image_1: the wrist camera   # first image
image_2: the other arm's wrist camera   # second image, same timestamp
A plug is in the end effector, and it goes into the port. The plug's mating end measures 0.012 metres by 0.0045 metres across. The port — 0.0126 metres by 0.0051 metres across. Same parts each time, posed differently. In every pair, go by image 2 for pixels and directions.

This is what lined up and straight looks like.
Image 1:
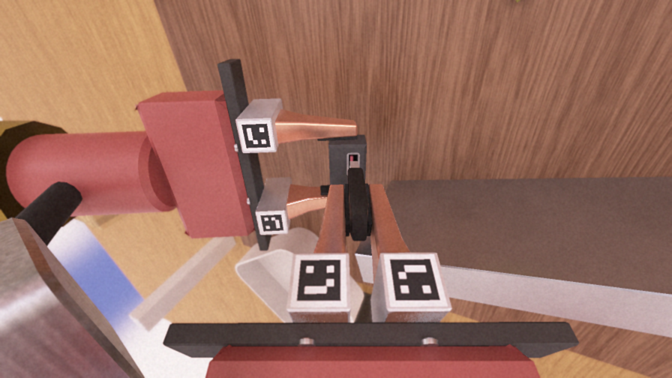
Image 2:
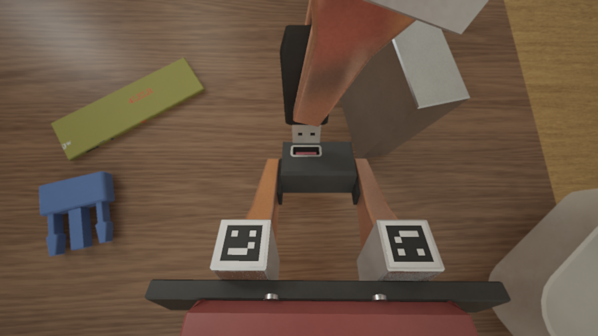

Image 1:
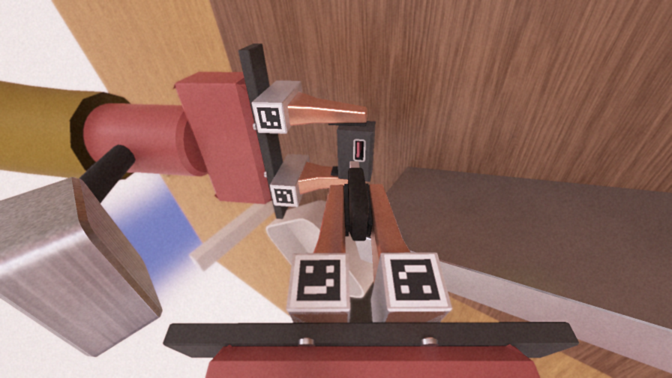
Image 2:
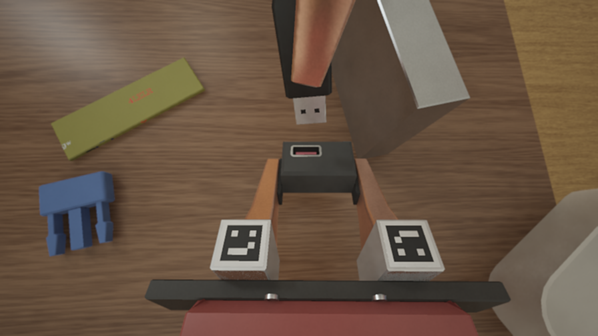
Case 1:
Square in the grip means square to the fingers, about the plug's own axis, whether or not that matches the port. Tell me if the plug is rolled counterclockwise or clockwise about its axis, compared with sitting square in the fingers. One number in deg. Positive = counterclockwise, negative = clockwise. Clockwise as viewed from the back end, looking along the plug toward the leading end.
-1
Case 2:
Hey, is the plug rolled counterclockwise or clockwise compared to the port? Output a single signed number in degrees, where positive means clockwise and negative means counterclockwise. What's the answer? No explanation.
1

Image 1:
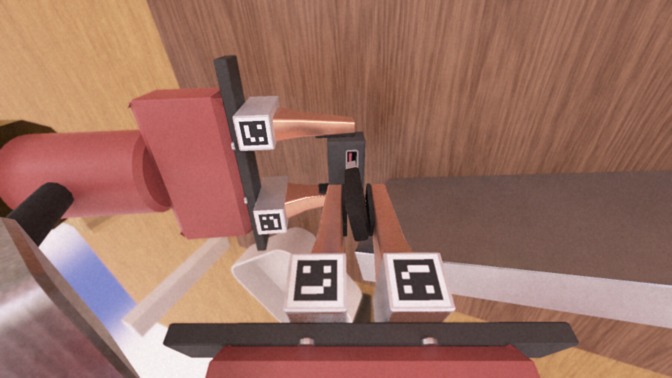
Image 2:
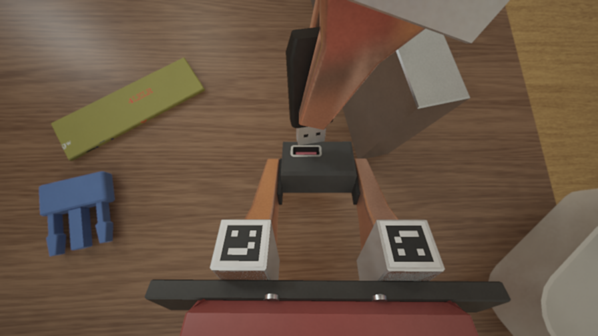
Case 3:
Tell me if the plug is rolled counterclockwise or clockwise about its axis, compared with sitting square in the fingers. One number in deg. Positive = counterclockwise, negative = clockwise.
12
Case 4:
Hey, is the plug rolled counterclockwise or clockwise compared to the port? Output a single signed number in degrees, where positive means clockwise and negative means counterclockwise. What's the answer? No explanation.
-12

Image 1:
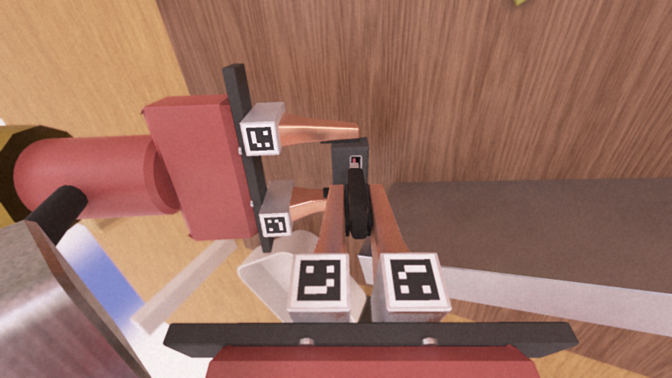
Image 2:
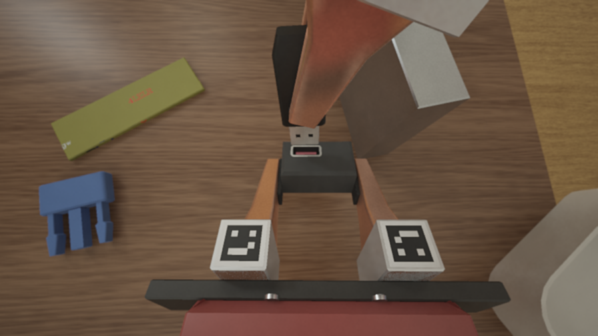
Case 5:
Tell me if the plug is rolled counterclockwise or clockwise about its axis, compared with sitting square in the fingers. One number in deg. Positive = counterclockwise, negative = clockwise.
0
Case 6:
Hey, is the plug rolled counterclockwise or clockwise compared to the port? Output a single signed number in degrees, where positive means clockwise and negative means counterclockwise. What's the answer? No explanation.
0
